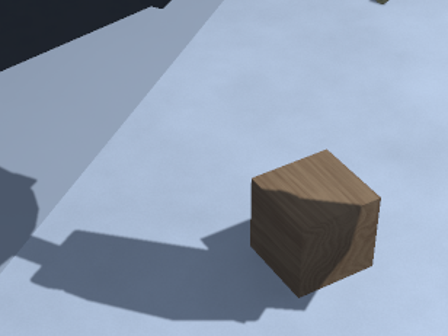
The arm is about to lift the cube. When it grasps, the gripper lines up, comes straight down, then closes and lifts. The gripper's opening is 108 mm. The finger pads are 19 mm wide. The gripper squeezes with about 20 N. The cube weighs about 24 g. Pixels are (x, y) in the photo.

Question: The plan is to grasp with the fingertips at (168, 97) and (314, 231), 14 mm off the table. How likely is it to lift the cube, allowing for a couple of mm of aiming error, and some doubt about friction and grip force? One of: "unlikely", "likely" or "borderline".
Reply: unlikely
